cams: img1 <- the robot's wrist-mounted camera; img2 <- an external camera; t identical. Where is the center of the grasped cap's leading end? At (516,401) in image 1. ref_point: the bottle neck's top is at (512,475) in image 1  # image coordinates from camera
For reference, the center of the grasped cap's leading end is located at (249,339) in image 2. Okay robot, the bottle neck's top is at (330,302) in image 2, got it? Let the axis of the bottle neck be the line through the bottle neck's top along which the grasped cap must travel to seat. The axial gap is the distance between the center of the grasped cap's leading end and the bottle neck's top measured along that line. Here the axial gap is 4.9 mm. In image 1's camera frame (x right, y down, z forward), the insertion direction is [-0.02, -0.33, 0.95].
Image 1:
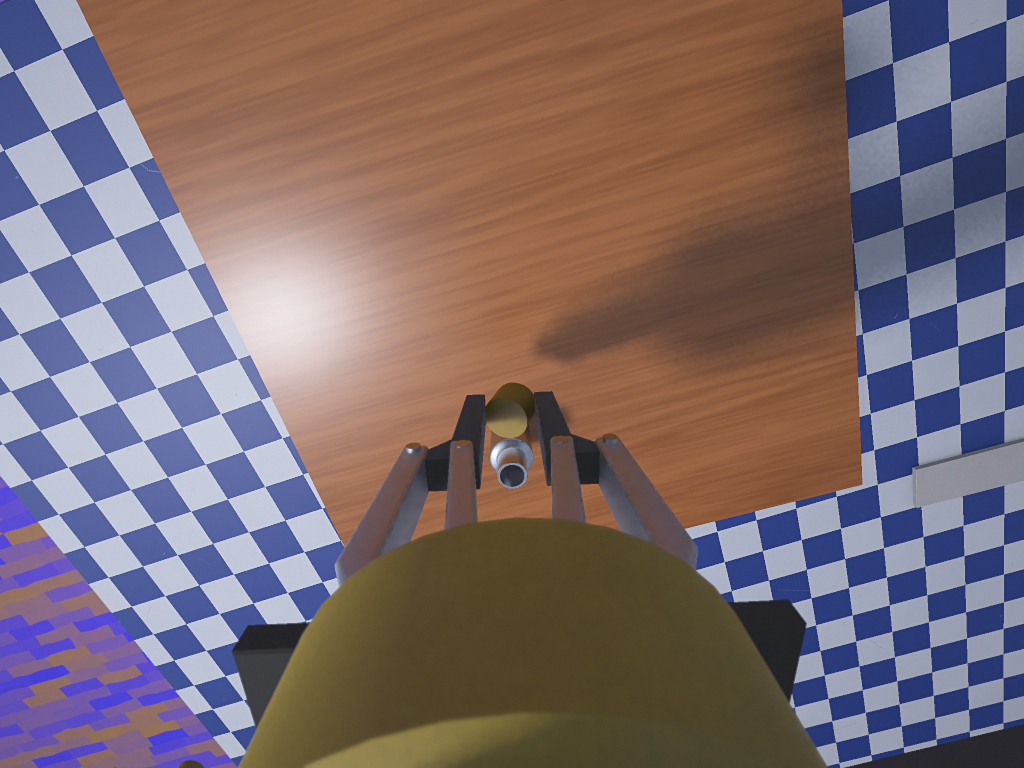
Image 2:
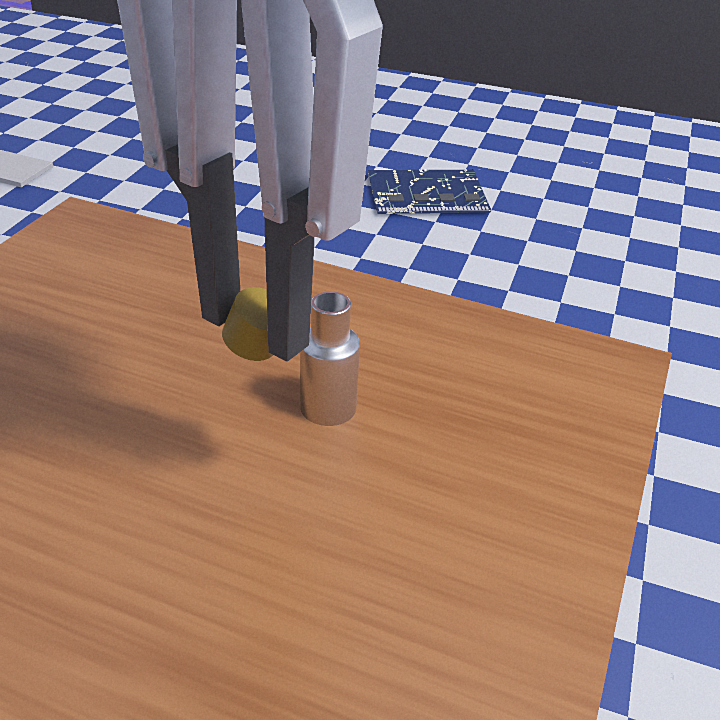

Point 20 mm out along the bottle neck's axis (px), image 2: (332,253)

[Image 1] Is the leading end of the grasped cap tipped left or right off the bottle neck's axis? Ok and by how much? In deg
Right, 20°

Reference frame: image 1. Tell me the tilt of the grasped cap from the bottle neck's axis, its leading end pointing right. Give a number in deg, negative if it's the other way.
20

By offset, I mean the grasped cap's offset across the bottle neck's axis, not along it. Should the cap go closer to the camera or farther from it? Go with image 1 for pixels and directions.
Farther
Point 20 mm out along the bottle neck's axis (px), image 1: (513,499)

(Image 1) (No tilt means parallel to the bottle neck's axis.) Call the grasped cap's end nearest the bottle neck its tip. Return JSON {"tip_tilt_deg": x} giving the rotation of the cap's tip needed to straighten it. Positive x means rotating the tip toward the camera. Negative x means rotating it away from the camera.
{"tip_tilt_deg": -7}

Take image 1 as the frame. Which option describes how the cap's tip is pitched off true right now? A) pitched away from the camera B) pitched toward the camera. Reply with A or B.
B

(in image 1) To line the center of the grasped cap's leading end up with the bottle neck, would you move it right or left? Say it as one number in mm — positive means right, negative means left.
-3.7

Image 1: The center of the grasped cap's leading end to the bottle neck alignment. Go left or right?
Left
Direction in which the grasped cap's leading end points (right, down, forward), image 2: [-0.38, 0.65, 0.66]
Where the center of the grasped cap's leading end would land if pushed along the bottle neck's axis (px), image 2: (250,351)
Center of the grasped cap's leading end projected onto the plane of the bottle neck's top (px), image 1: (516,397)
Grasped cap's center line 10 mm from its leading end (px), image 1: (508,412)
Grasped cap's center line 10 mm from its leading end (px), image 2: (259,318)

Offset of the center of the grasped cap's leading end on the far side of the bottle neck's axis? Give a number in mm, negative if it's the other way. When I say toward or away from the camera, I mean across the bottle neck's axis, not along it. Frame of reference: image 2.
-27.8
